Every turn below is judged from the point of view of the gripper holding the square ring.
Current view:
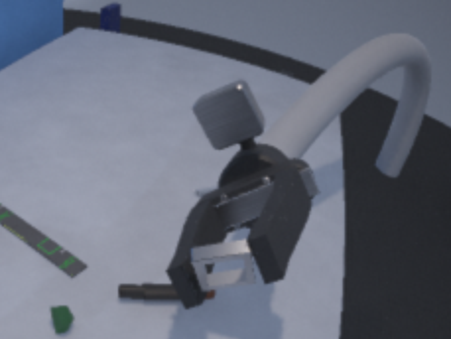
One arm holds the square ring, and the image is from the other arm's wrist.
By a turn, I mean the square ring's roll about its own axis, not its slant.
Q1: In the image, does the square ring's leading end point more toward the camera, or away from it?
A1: Toward
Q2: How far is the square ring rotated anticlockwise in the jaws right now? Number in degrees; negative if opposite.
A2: +18
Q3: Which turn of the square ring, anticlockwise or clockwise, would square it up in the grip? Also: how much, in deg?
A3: 18° clockwise
